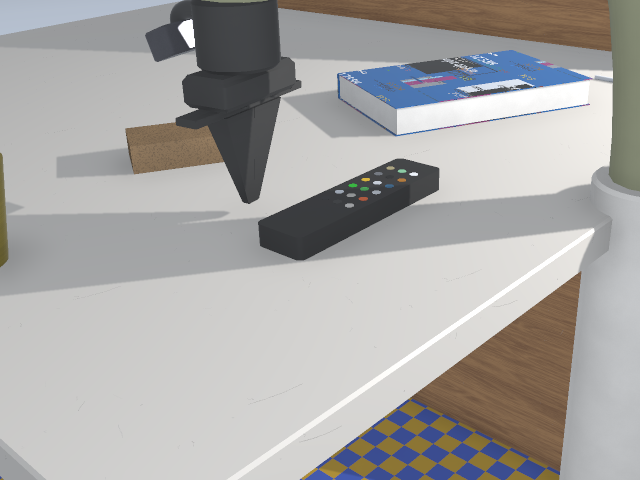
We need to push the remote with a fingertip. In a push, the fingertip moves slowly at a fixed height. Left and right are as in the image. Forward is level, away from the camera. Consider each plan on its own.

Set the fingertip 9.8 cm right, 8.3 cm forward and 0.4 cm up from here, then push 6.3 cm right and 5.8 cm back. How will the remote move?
It slides, and turns clockwise by about 30° (seen from above).

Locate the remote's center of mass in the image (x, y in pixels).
(354, 204)

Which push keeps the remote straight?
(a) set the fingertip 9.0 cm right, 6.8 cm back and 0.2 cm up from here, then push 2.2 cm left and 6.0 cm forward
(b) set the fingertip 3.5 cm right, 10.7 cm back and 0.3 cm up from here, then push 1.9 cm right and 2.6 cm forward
(b)

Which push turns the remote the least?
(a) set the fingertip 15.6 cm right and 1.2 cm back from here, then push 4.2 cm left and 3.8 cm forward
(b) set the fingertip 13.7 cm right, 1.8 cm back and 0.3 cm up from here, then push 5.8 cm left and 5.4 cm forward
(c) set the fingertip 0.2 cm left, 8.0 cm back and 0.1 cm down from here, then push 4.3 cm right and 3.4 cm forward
(c)

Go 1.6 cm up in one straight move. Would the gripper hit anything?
No

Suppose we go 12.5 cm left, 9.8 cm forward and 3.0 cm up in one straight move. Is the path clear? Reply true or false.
true

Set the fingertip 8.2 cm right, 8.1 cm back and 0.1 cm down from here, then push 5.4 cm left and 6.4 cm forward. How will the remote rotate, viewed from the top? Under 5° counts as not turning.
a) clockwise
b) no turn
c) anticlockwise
a

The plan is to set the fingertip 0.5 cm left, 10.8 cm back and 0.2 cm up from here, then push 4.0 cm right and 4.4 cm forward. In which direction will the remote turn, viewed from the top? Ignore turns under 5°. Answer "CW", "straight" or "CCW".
straight

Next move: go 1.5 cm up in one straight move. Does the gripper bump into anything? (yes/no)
no
